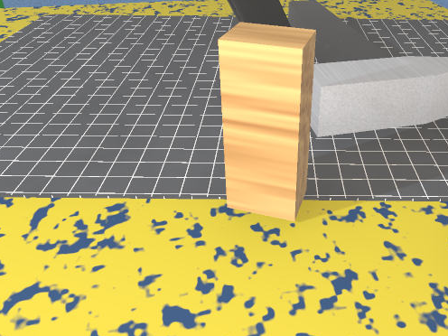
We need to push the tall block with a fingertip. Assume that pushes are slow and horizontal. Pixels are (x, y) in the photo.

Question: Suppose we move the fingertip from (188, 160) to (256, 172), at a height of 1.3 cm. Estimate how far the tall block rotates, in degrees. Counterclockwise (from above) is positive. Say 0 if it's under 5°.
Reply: 0
